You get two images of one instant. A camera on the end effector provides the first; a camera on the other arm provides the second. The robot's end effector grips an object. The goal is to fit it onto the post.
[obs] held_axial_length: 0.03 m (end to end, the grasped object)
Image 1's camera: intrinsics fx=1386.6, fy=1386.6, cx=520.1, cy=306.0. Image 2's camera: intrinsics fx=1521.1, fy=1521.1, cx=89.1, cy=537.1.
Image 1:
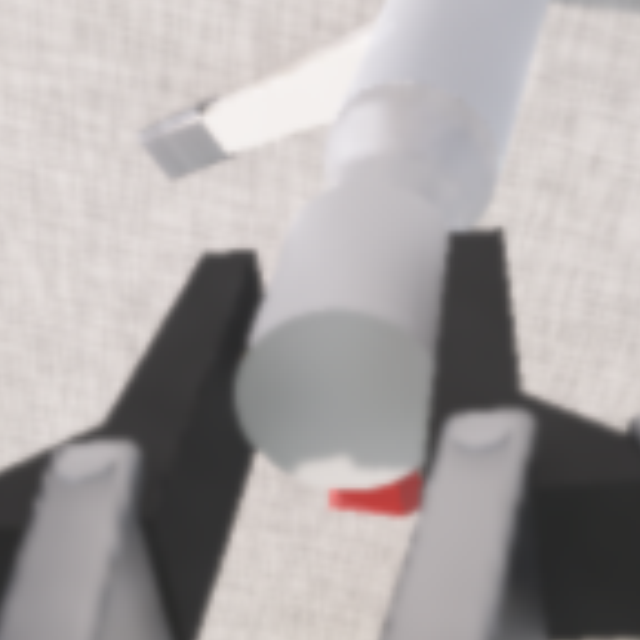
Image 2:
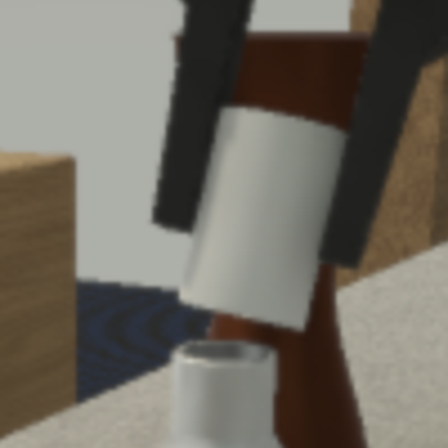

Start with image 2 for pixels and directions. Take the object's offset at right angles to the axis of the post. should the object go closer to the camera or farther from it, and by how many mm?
closer to the camera, 4.4 mm
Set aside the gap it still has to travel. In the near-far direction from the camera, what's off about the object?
It's too far from the camera.
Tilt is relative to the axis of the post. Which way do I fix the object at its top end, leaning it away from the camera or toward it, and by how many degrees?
Toward the camera, 11°
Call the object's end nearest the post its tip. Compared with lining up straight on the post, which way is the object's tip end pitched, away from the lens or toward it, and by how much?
Toward the lens, 11°
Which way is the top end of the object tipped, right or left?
It's tipped right.
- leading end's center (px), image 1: (372, 261)
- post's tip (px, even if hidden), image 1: (375, 267)
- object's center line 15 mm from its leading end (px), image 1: (358, 326)
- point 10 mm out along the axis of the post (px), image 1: (354, 323)
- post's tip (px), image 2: (224, 351)
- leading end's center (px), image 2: (240, 315)
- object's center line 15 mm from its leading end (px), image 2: (262, 220)
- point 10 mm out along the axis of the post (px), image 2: (226, 286)
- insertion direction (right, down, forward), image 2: [0.00, 0.94, 0.34]
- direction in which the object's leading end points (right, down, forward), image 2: [-0.22, 0.96, 0.17]
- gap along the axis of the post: 0.0046 m
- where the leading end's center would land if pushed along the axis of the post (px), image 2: (239, 345)
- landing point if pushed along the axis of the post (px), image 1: (381, 236)
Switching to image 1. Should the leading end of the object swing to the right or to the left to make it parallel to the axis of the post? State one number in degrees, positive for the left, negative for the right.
-4
